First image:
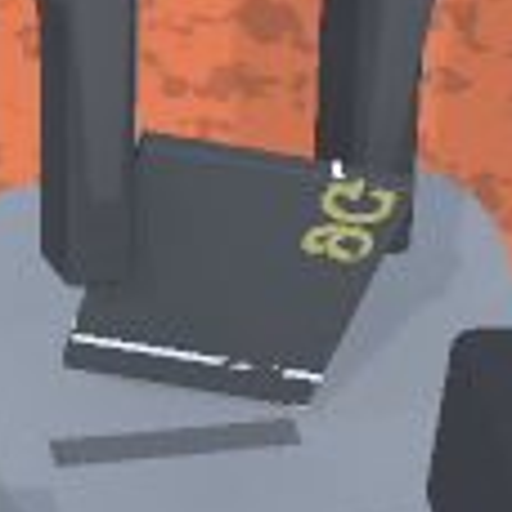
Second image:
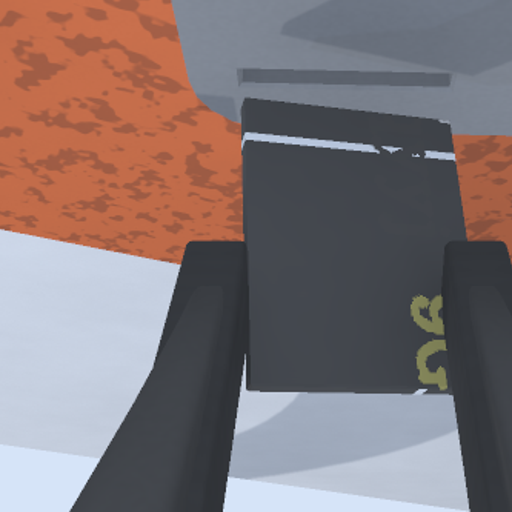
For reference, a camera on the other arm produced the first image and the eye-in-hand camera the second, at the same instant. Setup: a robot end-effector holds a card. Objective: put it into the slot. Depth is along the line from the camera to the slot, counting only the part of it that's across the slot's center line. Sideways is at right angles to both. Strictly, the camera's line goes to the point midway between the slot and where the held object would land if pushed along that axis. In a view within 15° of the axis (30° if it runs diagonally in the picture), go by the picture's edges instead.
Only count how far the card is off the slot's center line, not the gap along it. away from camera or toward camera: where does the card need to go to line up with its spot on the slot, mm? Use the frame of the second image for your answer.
away from camera, 2.7 mm

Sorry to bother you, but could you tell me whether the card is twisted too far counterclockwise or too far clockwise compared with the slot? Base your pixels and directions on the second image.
Clockwise

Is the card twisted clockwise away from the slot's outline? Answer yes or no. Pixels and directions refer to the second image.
Yes

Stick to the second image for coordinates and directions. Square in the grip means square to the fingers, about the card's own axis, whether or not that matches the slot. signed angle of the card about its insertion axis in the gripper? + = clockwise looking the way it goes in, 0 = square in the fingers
+17°

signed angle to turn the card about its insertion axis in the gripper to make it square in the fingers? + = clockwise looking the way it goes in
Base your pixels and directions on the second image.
-17°

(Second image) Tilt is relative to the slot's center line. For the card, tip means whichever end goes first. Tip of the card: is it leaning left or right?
Left.

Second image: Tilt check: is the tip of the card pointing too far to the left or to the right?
left
